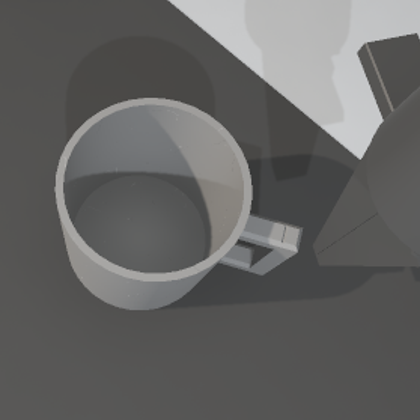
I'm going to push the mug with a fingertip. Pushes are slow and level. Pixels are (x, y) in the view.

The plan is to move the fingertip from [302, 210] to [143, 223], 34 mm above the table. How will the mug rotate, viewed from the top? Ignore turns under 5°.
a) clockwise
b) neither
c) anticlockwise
b
